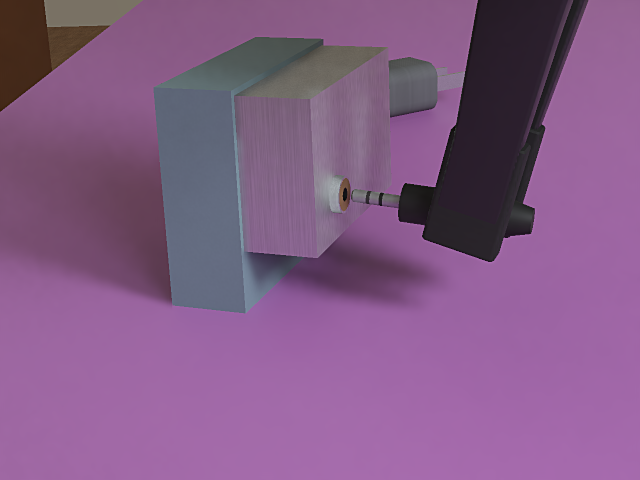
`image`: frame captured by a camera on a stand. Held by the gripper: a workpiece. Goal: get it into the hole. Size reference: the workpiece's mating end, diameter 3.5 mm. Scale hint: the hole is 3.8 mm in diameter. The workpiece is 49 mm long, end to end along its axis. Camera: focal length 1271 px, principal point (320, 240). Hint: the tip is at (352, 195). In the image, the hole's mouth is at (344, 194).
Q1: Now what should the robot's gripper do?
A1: Tilt the workpiece's tail end 4° toward the top of the picture and 5° toward the viewer, pivoting on its tip. Then push it straight in.

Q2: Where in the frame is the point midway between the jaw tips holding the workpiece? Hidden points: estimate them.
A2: (469, 234)

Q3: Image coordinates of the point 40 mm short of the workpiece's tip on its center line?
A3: (499, 216)

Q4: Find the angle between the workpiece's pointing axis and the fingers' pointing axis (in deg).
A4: 80°

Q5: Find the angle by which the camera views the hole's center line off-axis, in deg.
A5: 71°

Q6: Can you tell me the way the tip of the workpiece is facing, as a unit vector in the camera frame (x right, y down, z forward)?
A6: [-0.96, -0.15, 0.25]

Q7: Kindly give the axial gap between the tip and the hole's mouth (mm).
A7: 2.1 mm

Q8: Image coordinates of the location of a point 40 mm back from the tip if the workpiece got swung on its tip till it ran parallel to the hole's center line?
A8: (498, 205)

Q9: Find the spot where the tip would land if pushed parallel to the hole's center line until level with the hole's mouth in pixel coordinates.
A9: (344, 194)
